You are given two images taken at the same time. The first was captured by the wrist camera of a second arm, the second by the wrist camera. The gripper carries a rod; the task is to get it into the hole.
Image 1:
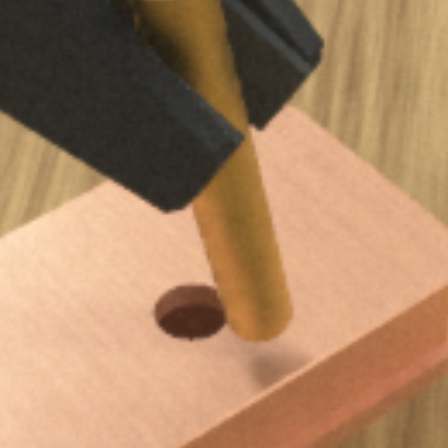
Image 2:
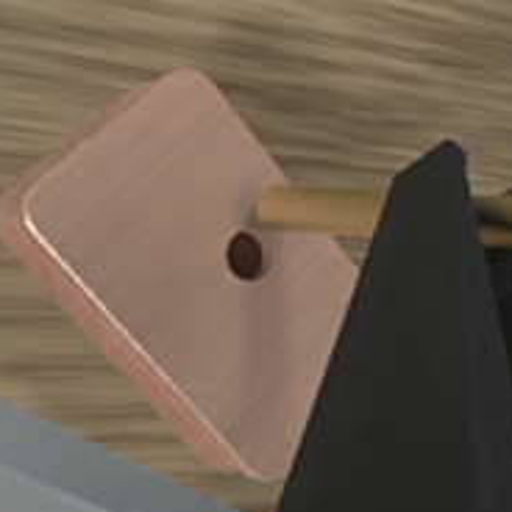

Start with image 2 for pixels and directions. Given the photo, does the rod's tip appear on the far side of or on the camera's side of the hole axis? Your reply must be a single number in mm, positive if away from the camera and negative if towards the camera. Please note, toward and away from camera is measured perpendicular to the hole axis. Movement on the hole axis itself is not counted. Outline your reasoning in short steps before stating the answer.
Image 2: leading end at [274, 208], hole at [249, 255]
Image 1: leading end at [259, 312], hole at [192, 311]
Let g be the gap along the axis, d the offset away from image 2's camera, and s the offset downward in image 2
s ≈ -7.7 mm
In image 2 it looks 5.0 mm out along the axis: 0.47 g + 0.88 d + 0.04 s = 5.0
In image 1 it looks -0.6 mm out along the axis: 0.68 g - 0.73 d = -0.6
Solving: g = 3.6 mm, d = 4.1 mm
So: 4.1
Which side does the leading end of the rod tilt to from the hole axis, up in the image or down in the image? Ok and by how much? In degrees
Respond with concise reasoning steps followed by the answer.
Leading end at [274, 208]
30 mm back along its center line: [400, 215]
If it were straight, that would be at [370, 192]
The difference has a component of 26.4 px down in the image
At about 6.31 px/mm, that's 26.4 / 6.31 = 4.2 mm
Its tail end leans asin(4.2 / 30) = 8° that way, so its leading end points up in the image
So: 8 deg up
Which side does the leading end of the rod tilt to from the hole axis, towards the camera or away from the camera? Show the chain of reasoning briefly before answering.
Leading end at [274, 208]
30 mm back along its center line: [400, 215]
If it were straight, that would be at [370, 192]
The difference has a component of 29.9 px away from the camera
At about 5.19 px/mm, that's 29.9 / 5.19 = 5.8 mm
Its tail end leans asin(5.8 / 30) = 11° that way, so its leading end points towards the camera
So: Towards
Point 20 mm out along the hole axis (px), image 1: [184, 188]
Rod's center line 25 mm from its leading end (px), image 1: [225, 189]
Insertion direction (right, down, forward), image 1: [0.05, 0.69, 0.72]
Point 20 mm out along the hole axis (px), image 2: [308, 249]
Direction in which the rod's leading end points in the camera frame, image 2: [-0.79, -0.03, 0.62]
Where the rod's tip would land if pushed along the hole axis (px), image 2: [264, 209]
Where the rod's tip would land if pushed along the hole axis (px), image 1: [259, 333]
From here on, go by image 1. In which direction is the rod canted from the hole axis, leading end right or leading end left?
Right
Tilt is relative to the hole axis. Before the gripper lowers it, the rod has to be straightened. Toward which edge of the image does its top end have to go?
Right
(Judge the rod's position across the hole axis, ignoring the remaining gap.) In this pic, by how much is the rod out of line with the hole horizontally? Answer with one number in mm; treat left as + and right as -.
-7.8 mm
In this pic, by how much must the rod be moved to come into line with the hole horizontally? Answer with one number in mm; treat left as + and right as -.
+7.8 mm
